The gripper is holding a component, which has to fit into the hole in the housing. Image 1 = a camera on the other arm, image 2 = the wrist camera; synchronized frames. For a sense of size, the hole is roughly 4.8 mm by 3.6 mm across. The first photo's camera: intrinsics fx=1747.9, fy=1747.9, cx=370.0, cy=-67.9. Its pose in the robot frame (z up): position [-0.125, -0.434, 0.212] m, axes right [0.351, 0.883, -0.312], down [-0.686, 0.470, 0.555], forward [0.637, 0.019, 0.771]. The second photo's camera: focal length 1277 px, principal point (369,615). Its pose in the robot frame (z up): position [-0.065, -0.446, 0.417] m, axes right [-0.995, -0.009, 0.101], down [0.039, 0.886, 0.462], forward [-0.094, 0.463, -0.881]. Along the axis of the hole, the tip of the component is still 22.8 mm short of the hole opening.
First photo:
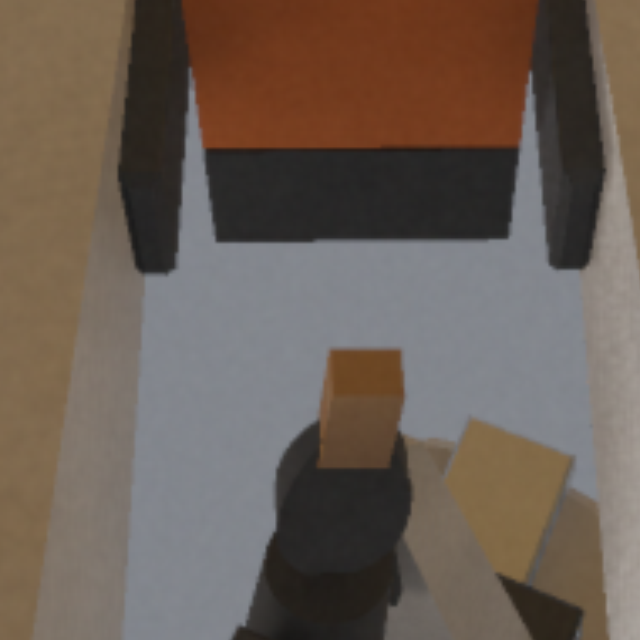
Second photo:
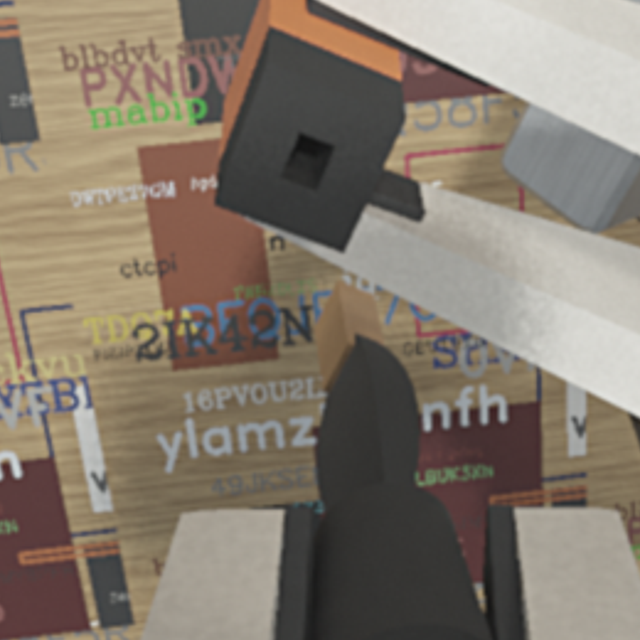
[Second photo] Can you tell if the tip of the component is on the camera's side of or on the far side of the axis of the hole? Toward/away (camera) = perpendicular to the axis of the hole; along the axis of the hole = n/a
Far side

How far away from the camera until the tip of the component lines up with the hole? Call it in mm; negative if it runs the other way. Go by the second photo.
-2

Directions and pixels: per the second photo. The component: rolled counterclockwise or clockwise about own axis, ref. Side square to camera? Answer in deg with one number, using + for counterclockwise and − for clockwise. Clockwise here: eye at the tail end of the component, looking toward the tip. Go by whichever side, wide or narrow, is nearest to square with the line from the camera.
-34

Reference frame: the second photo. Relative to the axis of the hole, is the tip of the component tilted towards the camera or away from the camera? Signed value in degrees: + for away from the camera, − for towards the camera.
4

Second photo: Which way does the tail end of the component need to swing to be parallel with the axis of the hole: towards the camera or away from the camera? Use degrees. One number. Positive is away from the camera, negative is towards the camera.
4

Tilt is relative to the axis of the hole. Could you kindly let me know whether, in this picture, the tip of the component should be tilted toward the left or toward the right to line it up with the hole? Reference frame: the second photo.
The tip should be tilted toward the right.

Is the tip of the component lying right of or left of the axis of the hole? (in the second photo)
Right

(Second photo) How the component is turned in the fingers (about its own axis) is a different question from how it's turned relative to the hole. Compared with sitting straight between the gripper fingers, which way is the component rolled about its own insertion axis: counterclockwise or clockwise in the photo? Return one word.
clockwise

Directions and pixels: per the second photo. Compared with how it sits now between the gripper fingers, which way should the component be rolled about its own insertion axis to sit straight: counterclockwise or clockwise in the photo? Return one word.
counterclockwise
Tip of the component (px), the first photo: (367,371)
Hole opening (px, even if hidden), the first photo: (361,127)
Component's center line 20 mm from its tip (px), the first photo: (341,501)
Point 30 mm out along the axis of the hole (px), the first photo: (363,372)
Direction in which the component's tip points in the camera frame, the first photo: [0.09, -0.65, -0.75]
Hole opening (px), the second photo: (307,163)
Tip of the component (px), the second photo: (343,309)
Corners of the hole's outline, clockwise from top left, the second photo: (299,133), (335,148), (315,192), (281,179)
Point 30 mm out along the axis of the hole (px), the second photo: (307,343)
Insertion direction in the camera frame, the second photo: [-0.03, -0.72, 0.70]
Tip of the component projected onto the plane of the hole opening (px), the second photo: (339,178)
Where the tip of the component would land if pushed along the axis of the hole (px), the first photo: (366,181)

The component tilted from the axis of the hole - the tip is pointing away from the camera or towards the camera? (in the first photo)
Away

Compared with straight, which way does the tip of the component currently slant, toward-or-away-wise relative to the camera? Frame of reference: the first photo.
Away from the camera
